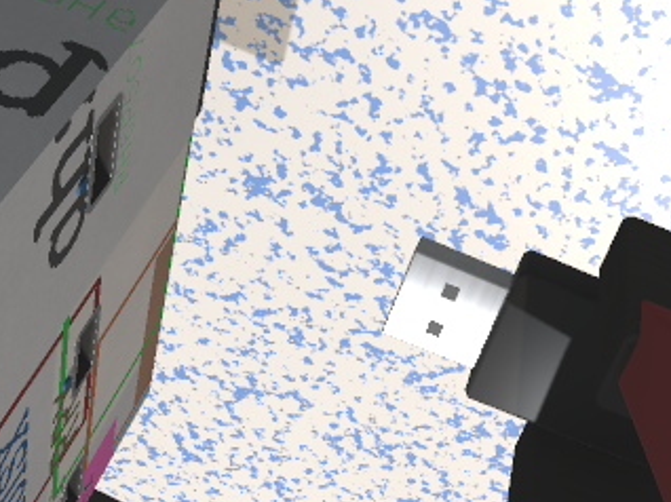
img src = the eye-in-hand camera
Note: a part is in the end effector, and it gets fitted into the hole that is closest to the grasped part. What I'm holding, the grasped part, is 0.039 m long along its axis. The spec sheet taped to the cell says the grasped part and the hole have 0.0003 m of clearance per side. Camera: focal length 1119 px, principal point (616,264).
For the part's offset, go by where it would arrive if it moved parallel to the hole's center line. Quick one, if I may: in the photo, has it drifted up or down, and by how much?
Down, 1.8 mm
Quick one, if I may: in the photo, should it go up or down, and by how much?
Up, 1.8 mm
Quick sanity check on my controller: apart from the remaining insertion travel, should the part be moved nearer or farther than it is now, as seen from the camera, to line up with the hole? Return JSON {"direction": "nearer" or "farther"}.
{"direction": "nearer"}
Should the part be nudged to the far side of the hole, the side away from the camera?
No
